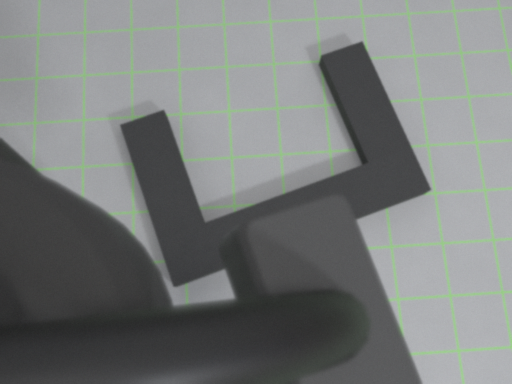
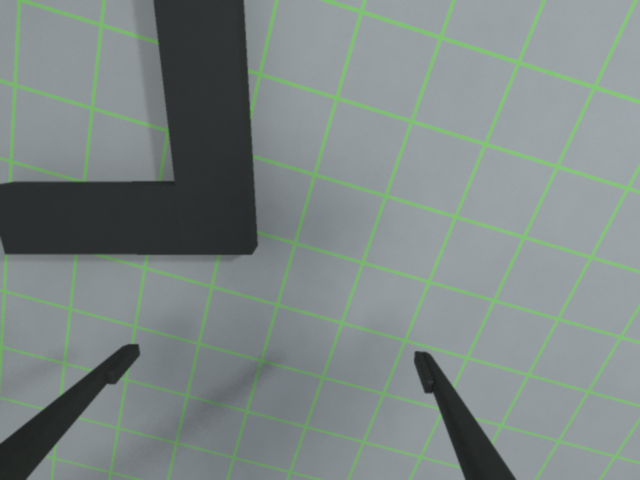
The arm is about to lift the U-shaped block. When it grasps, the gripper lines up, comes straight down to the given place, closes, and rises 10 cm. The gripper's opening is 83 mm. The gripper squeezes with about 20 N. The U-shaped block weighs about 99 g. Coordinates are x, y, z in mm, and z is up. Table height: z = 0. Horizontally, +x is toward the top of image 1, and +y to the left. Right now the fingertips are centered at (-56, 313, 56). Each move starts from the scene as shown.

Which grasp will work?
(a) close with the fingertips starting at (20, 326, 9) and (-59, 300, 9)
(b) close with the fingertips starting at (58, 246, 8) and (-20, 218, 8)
(b)

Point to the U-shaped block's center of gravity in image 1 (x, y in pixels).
(280, 178)

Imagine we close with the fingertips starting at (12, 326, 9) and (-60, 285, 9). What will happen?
It slips out as the fingers close.

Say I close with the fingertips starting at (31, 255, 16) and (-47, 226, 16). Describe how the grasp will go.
The fingers miss it, and close on air.

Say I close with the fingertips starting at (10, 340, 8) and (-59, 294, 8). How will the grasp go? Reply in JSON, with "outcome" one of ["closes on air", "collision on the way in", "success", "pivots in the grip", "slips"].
{"outcome": "closes on air"}

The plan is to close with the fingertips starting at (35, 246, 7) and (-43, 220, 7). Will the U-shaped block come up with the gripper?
Yes

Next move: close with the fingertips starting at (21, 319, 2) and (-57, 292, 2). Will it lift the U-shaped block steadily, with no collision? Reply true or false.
false
